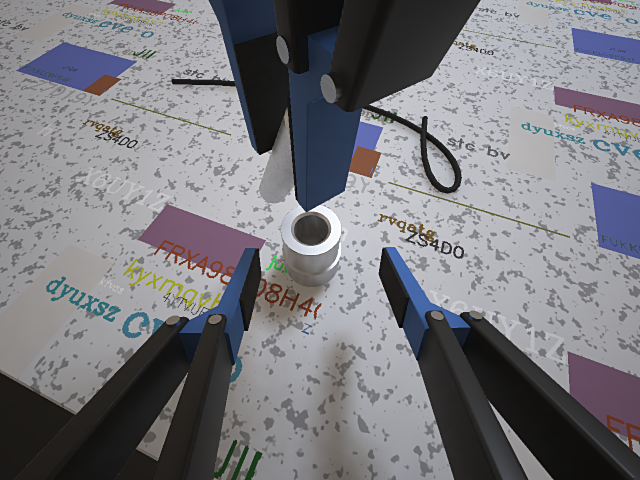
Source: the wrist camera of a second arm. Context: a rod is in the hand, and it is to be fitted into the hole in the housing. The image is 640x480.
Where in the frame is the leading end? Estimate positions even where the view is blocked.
x=272, y=190

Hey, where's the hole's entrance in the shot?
x=311, y=228

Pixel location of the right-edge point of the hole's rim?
x=328, y=225

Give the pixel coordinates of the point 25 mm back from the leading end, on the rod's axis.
x=279, y=178

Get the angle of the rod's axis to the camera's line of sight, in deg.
17°

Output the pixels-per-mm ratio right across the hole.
1.6

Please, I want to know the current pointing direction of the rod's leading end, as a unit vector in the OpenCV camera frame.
[-0.31, 0.08, 0.95]

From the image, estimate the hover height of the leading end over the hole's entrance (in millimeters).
12.4 mm

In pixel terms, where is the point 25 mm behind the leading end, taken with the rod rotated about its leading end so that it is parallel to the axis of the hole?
x=266, y=161

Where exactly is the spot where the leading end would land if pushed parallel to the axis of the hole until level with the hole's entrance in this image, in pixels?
x=275, y=202

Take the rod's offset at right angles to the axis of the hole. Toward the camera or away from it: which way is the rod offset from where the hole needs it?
Away

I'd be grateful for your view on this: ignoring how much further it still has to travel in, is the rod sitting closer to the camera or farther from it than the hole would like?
farther

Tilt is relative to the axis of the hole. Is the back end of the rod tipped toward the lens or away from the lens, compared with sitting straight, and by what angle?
Toward the lens, 26°

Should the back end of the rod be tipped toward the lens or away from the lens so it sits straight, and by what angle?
Away from the lens, 26°

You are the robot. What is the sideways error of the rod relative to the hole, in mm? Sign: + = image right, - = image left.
-20.8 mm

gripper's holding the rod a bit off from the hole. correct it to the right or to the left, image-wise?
to the right
